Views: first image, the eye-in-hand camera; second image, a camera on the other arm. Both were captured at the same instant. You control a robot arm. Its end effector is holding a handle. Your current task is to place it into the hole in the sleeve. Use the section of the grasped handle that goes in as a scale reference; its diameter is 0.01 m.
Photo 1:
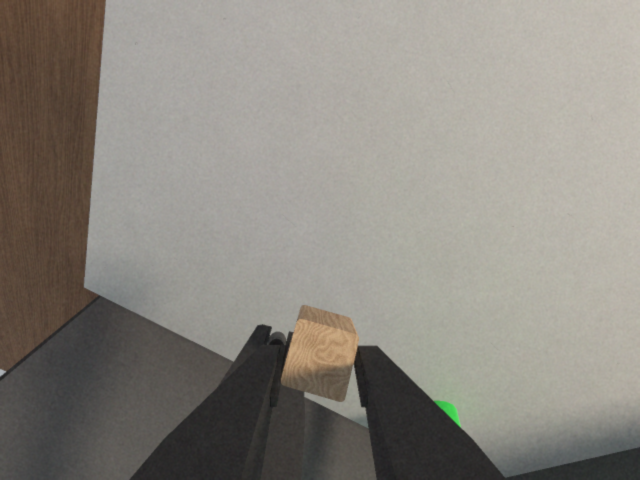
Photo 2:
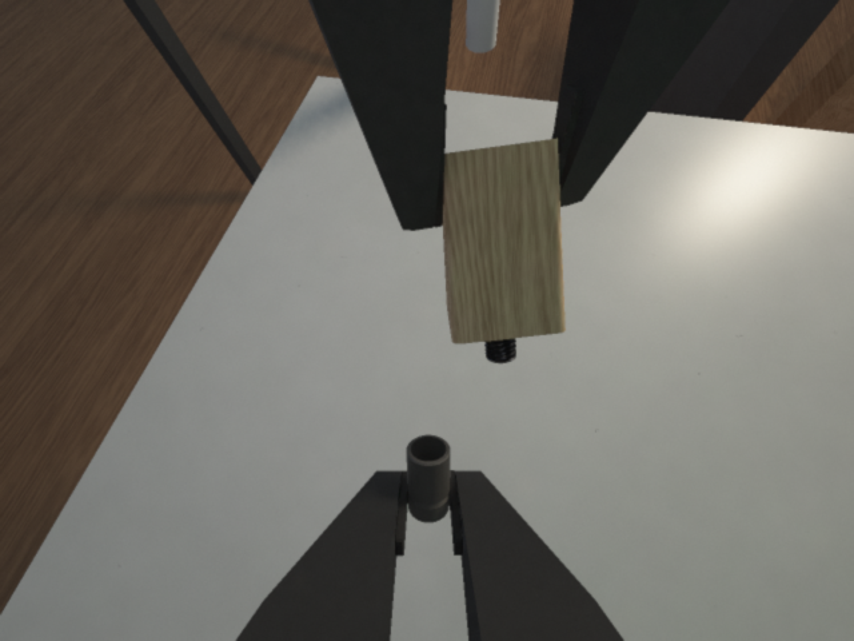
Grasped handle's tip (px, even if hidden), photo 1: [320, 333]
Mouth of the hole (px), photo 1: [276, 346]
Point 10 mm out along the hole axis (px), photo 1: [275, 350]
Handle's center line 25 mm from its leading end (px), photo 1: [320, 341]
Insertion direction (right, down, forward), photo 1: [-0.12, 0.17, 0.98]
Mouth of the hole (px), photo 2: [428, 448]
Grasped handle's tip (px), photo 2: [500, 356]
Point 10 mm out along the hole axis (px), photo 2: [428, 420]
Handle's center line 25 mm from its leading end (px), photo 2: [497, 281]
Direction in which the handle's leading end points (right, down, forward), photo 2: [0.12, 0.92, 0.38]
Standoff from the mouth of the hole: 21.0 mm
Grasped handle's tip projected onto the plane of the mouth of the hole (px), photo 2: [496, 411]
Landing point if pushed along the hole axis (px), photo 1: [316, 328]
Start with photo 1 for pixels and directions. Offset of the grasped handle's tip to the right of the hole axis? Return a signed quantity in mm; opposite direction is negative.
27.2
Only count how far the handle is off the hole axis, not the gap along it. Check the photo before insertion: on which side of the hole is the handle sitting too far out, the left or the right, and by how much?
The right, 27.2 mm
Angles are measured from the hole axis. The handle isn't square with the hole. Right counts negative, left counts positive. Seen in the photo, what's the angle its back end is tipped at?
7°
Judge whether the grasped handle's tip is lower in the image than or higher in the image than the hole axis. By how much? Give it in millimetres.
Higher, 11.3 mm
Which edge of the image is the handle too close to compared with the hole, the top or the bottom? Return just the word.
top
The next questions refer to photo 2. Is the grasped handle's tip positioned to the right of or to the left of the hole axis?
Right
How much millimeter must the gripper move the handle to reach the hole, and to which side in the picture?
20.9 mm to the left
